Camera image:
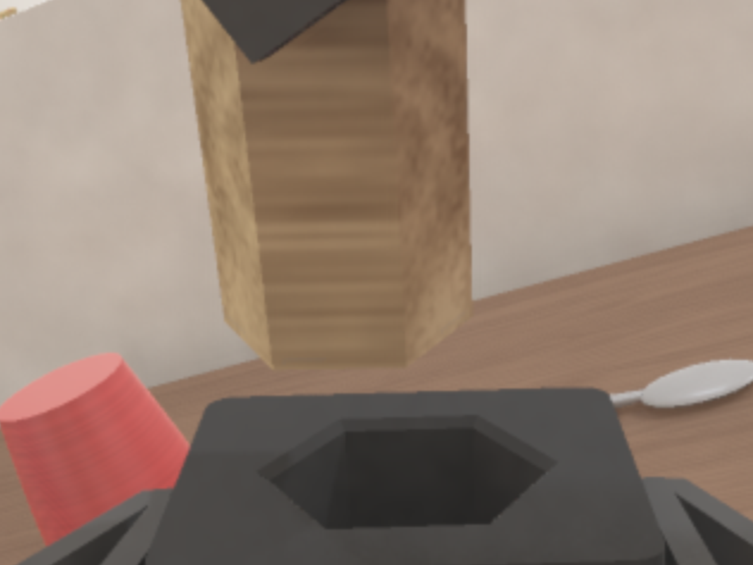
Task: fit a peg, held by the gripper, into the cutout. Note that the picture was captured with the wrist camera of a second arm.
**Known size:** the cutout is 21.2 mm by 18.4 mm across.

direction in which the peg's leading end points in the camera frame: [0.02, 0.84, 0.54]
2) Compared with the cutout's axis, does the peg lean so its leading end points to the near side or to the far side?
far side
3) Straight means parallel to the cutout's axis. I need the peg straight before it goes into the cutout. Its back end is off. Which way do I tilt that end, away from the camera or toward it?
Away from the camera.
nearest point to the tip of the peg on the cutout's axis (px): (402,324)
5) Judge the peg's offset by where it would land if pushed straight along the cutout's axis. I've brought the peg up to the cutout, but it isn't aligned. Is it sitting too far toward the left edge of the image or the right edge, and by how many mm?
The left edge, 3.9 mm
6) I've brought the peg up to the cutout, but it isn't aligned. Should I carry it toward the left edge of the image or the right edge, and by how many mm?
The right edge, 3.9 mm
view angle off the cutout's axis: 65.5°
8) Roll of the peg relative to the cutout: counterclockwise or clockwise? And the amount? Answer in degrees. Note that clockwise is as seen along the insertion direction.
clockwise, 2.2°
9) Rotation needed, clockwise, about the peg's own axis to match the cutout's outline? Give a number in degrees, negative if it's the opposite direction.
-2.2
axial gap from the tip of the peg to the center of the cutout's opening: 11.3 mm
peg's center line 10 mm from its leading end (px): (338,187)
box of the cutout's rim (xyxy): [275, 419, 539, 523]
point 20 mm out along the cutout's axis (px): (397,204)
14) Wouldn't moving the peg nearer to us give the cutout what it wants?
Yes
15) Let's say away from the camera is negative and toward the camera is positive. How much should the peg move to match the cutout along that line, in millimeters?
+1.9 mm
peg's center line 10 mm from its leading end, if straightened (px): (340,181)
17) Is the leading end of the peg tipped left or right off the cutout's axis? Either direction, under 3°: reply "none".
none
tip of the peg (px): (348,318)
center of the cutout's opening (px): (407,466)
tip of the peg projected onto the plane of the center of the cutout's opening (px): (356,458)
